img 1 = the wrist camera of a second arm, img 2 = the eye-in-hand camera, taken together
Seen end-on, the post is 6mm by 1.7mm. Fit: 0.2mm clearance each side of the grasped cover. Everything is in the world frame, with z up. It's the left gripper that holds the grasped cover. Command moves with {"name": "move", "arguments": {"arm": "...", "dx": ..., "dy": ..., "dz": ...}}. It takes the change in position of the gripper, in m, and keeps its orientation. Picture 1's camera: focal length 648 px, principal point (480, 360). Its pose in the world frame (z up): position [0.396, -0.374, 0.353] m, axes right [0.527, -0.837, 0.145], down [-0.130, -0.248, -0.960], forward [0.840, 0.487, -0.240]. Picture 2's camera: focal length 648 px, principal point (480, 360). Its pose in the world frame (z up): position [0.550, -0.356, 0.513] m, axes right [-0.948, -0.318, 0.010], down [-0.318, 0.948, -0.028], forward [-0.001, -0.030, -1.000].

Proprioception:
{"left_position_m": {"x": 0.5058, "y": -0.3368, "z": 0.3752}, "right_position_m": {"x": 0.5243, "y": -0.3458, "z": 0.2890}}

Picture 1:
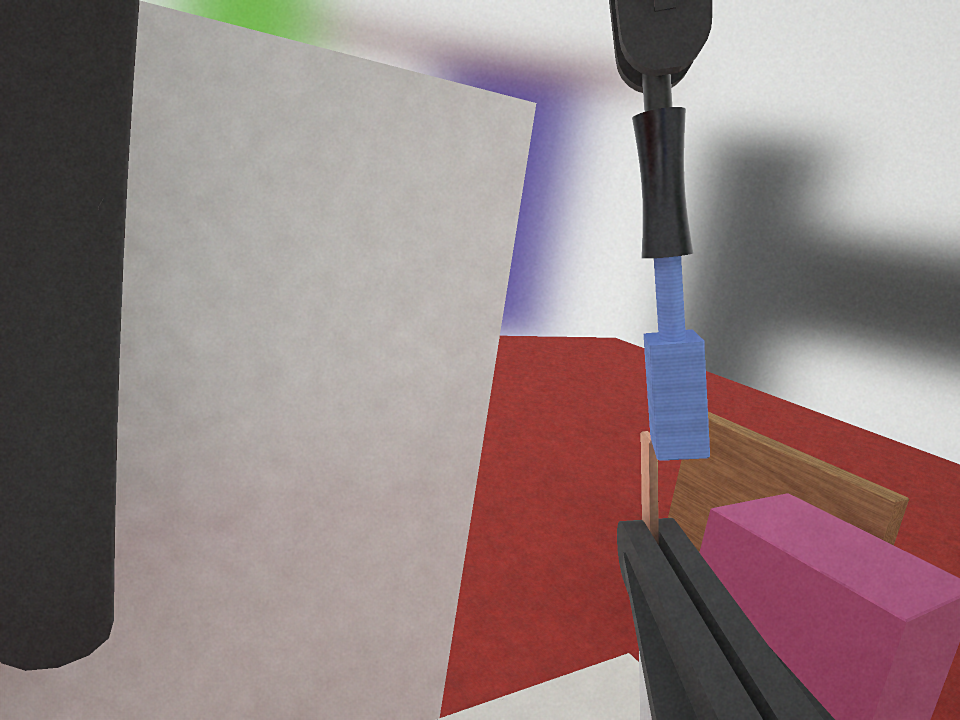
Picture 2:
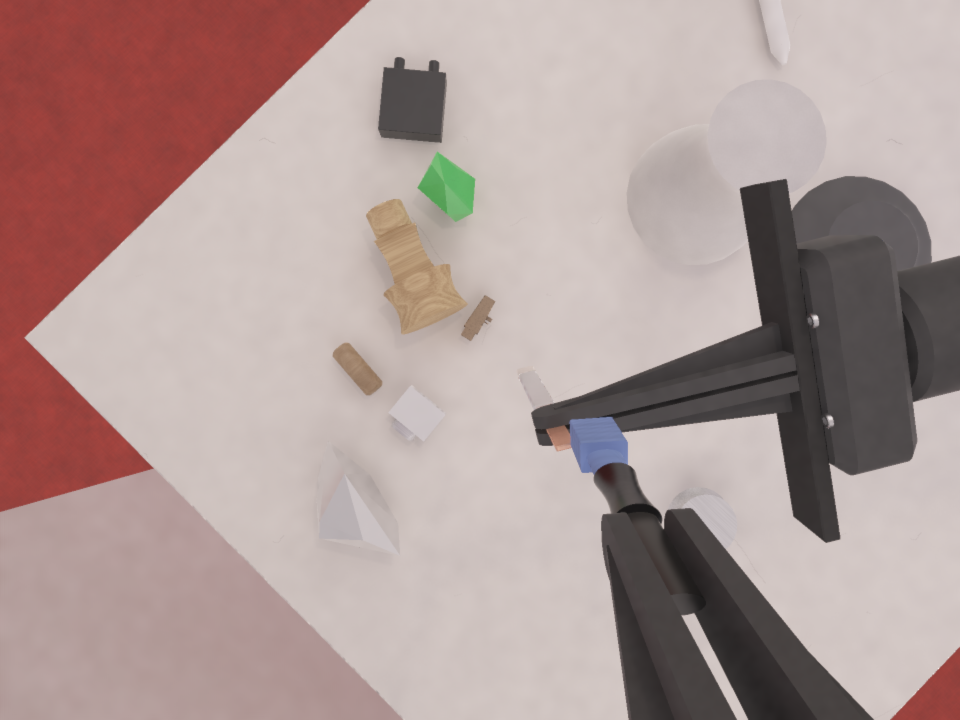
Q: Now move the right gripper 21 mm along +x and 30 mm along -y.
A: {"name": "move", "arguments": {"arm": "right", "dx": 0.0210, "dy": -0.0300, "dz": 0.0000}}

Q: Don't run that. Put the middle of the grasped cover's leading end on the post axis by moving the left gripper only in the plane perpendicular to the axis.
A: {"name": "move", "arguments": {"arm": "left", "dx": 0.0056, "dy": 0.0072, "dz": -0.0009}}
